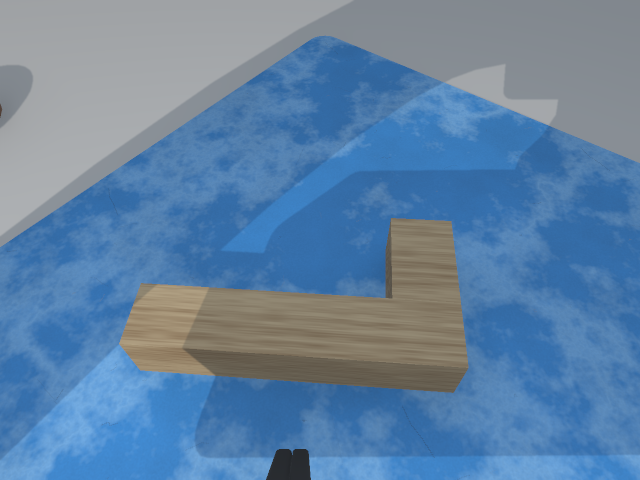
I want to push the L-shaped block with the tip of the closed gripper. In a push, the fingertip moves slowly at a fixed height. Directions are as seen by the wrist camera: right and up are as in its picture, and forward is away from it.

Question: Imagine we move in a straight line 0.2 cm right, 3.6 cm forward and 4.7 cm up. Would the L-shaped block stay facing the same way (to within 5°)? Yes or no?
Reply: No

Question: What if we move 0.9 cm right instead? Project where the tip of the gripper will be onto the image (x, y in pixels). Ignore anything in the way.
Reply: (321, 468)

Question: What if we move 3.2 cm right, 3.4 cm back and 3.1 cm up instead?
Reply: (420, 406)
